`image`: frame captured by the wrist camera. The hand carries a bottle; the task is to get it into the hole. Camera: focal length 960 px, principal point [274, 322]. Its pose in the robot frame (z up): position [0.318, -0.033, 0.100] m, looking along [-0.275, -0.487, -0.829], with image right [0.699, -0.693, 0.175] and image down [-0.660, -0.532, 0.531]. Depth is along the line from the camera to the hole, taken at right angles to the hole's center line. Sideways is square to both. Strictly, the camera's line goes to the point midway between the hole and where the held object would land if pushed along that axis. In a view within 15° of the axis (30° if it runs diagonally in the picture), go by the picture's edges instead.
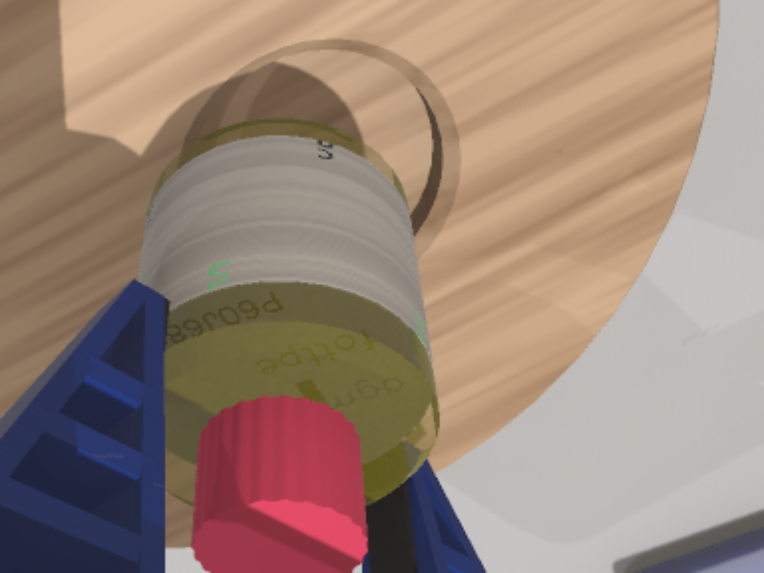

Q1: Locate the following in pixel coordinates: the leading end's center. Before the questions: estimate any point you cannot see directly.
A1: [278, 218]

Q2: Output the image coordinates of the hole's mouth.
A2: [321, 184]

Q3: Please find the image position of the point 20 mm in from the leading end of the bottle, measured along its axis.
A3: [278, 329]

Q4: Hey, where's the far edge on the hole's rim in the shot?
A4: [365, 283]

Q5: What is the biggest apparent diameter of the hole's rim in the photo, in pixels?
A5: 264

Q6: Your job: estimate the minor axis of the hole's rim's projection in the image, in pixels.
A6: 233

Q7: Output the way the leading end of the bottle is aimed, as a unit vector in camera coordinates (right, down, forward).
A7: [0.00, -0.72, 0.69]

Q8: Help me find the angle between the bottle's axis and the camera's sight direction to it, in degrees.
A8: 40

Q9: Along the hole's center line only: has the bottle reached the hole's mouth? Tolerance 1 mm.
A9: no

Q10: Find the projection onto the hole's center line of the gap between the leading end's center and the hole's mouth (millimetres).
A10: 10

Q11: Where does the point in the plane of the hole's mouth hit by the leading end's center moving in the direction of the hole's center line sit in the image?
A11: [265, 185]

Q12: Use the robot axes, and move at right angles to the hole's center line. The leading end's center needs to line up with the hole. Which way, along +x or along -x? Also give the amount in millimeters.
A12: 5 mm +x

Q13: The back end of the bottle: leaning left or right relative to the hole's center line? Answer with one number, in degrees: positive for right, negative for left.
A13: -14

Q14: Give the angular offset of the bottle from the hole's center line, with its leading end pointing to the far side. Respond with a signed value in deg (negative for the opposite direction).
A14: -9

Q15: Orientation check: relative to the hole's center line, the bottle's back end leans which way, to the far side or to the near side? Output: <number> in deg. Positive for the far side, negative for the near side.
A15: 9

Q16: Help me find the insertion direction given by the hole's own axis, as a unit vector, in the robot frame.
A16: [0.00, 0.00, -1.00]

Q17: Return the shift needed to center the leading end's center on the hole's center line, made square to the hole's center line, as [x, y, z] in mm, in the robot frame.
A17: [5.4, -6.0, 0.0]

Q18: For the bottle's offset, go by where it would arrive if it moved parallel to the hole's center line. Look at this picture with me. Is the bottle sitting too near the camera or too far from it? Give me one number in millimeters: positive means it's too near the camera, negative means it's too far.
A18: +4 mm

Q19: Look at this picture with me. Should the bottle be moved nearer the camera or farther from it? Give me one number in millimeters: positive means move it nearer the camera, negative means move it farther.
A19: -4 mm

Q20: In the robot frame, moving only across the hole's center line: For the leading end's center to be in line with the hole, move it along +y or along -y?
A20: -y

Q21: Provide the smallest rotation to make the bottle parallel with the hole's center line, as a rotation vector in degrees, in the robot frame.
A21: [-3, 17, 0]
